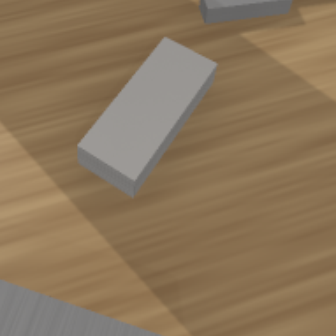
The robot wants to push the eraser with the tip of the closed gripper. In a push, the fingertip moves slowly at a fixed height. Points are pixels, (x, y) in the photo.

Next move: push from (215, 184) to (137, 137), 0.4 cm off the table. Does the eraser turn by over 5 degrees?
Yes.
